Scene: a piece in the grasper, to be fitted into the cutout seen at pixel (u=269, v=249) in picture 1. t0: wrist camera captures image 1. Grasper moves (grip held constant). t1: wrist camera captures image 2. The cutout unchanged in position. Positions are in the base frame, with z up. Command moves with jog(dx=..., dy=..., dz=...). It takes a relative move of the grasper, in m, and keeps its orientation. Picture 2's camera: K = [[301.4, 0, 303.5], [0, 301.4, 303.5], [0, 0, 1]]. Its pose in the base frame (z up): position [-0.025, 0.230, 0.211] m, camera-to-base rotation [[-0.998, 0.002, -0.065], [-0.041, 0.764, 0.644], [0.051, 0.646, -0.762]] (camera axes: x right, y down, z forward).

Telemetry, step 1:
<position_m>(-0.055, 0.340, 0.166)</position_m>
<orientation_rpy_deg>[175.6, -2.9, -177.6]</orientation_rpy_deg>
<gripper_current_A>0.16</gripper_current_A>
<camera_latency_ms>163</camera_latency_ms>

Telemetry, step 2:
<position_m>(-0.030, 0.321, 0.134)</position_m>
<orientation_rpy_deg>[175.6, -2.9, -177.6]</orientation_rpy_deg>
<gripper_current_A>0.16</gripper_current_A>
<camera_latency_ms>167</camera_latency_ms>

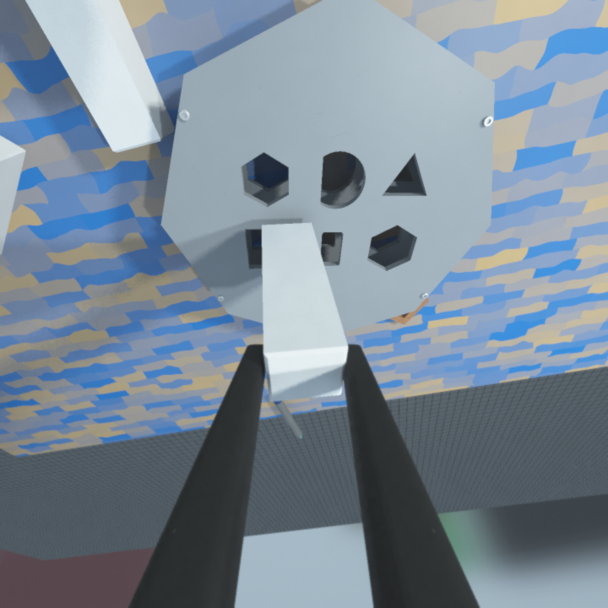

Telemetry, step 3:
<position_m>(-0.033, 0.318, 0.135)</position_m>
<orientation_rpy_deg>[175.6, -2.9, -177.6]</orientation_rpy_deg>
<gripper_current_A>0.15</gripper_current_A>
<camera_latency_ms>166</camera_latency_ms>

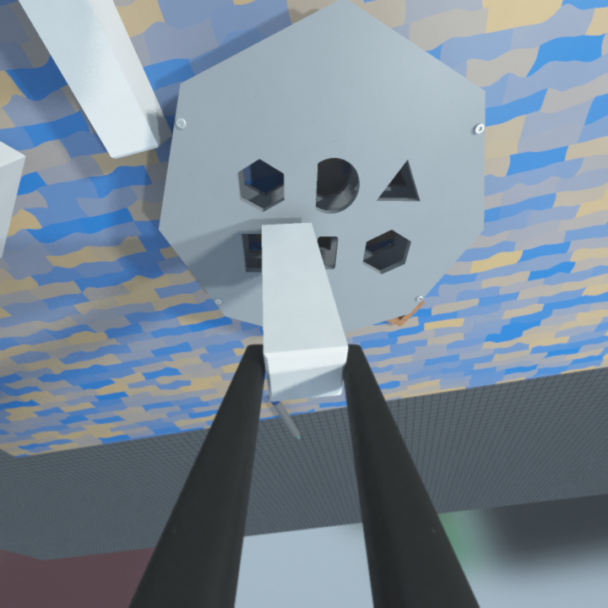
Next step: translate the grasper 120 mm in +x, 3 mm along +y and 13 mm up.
jog(dx=0.120, dy=0.003, dz=0.013)
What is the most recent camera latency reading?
166 ms
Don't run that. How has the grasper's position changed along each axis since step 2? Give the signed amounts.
(-0.003, -0.003, 0.001)
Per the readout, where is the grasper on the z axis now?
0.135
